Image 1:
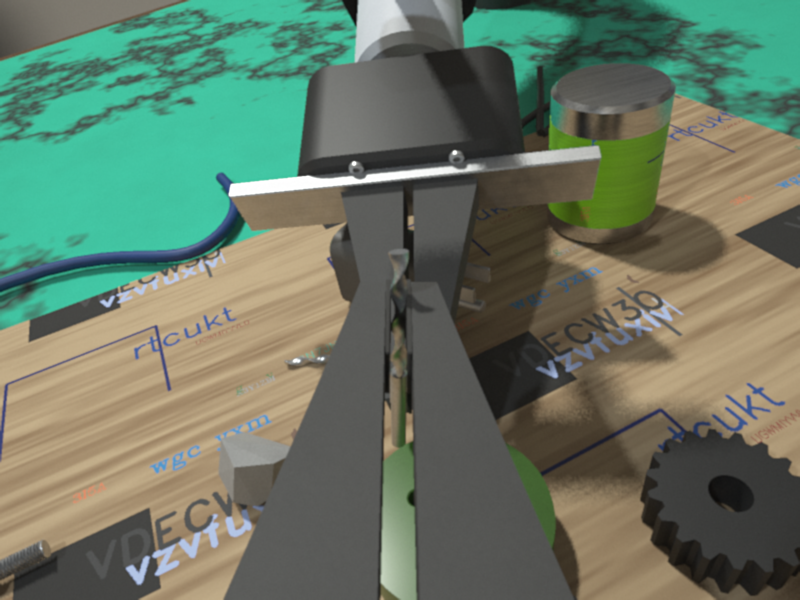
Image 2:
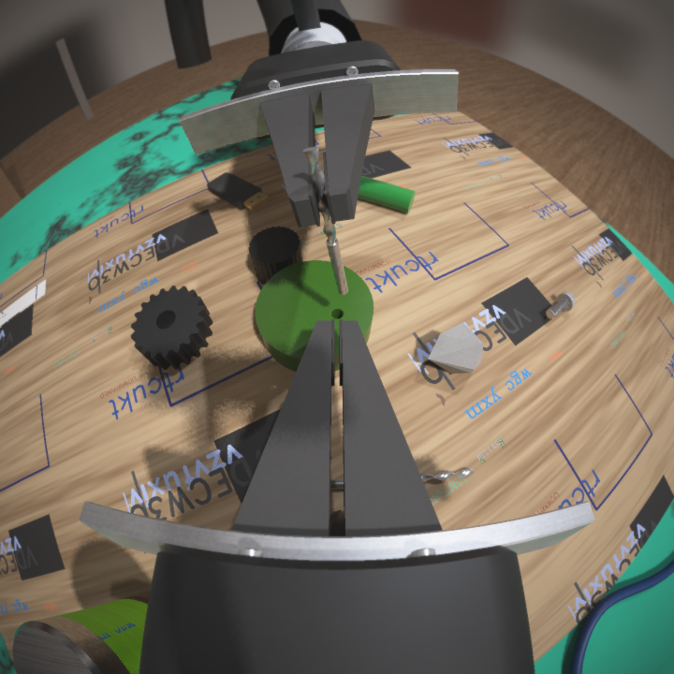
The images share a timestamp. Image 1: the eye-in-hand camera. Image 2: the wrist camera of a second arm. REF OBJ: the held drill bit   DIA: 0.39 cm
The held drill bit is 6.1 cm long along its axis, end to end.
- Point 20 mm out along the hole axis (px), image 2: (337, 285)
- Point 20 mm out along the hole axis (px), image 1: (407, 457)
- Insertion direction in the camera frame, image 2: [0.00, 0.48, 0.88]
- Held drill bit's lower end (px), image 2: (343, 291)
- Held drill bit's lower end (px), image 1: (398, 442)
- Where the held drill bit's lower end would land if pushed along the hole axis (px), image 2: (342, 320)
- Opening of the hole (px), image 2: (337, 313)
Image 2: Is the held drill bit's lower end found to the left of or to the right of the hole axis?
Right
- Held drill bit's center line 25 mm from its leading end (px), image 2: (333, 246)
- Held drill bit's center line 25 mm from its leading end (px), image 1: (398, 378)
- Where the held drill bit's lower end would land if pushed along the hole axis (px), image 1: (409, 486)
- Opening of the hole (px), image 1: (417, 497)
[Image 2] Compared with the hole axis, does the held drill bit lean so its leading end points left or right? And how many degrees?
8° right
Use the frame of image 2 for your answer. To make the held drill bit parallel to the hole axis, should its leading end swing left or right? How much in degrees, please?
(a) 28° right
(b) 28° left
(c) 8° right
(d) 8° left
d
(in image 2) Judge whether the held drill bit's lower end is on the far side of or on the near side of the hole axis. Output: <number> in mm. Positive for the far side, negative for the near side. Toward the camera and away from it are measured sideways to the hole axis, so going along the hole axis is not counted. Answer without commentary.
-4
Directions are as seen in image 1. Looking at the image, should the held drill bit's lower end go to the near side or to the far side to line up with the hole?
Near side
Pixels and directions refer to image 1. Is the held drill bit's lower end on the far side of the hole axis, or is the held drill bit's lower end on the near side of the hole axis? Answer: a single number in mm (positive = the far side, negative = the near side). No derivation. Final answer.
+4
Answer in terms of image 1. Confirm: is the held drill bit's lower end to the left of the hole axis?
Yes
